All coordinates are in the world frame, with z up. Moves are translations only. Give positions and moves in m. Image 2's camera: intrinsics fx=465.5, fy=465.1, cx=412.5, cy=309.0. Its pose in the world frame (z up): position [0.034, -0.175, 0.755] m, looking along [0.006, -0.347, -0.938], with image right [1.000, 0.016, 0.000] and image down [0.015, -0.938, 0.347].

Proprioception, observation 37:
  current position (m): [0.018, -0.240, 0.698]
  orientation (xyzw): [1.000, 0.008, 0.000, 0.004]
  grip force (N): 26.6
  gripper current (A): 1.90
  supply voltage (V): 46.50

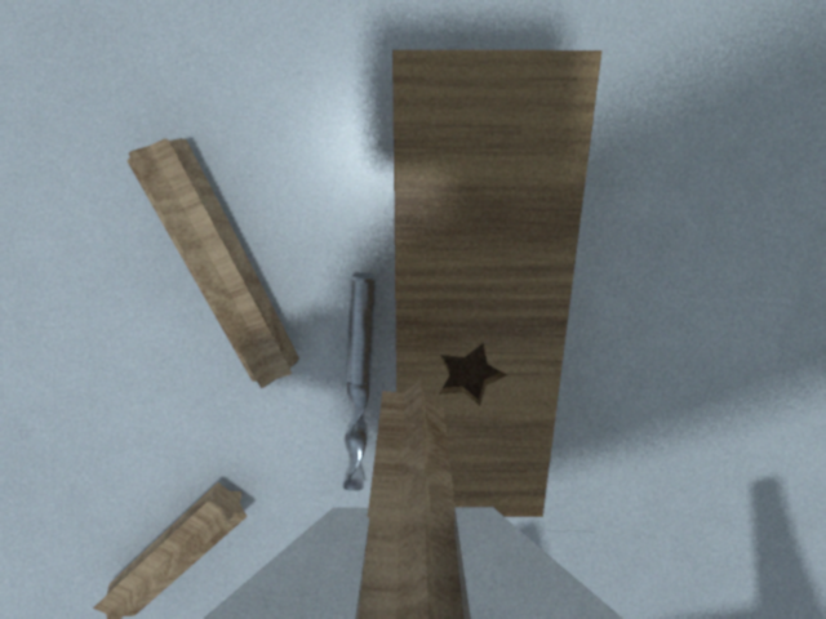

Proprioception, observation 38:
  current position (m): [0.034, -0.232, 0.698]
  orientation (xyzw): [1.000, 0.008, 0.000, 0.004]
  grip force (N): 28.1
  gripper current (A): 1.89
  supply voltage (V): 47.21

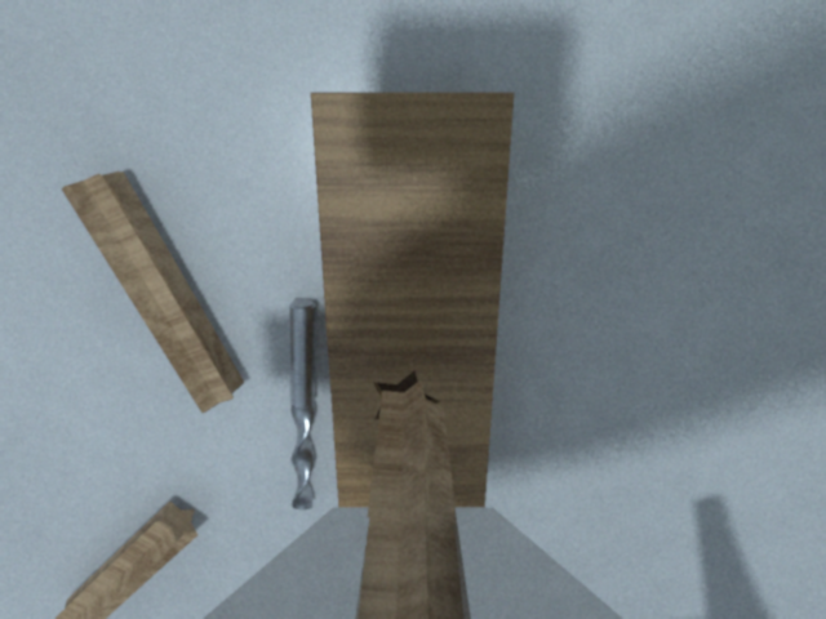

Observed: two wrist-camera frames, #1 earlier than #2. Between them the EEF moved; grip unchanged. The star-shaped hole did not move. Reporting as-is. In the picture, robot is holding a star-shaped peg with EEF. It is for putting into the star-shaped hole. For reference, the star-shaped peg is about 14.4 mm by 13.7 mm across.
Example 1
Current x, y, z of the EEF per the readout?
[0.034, -0.232, 0.698]

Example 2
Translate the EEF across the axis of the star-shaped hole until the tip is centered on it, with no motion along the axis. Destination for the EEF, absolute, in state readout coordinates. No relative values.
[0.032, -0.238, 0.698]

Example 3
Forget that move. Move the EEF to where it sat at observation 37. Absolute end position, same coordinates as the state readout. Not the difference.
[0.018, -0.240, 0.698]

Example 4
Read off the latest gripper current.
1.89 A

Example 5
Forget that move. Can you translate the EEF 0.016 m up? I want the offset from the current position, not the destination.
[0.000, 0.000, 0.016]
